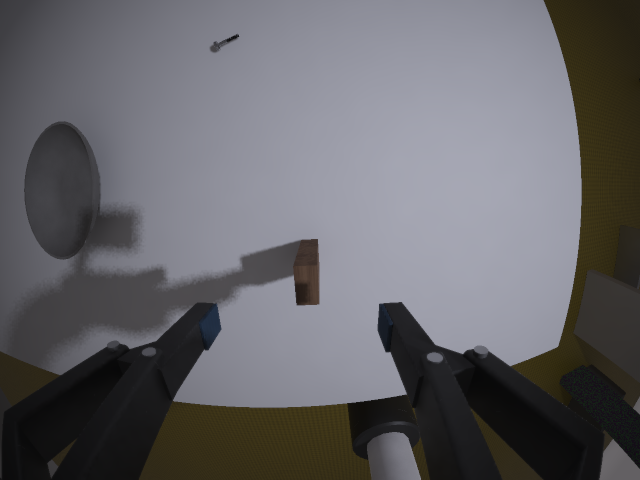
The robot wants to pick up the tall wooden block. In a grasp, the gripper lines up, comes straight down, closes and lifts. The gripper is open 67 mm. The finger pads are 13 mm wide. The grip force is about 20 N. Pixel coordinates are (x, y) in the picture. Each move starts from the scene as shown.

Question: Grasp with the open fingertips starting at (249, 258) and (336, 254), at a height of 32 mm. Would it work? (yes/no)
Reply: yes

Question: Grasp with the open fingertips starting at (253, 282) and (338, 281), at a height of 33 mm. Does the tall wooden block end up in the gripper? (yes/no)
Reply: yes

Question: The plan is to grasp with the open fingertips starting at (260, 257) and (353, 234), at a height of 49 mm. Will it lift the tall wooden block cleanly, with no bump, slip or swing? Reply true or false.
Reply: false

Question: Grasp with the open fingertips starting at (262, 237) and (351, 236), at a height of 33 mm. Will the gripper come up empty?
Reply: Yes.

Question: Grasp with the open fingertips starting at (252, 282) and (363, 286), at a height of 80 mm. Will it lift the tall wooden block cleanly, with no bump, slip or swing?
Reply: No

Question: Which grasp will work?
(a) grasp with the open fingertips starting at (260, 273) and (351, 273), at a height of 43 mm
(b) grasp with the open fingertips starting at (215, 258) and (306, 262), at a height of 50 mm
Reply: (a)
